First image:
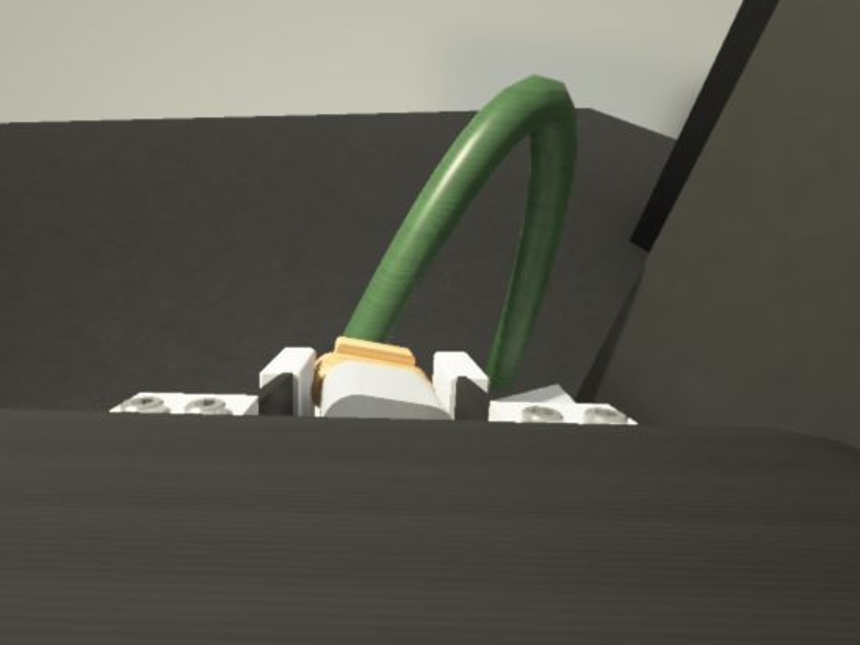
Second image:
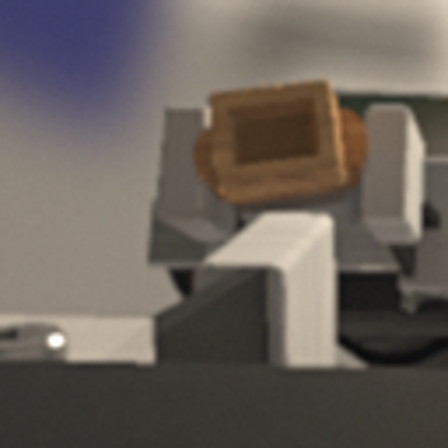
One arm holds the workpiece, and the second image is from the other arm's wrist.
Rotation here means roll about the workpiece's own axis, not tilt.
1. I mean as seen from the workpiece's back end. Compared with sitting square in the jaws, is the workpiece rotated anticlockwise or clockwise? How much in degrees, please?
10 degrees clockwise
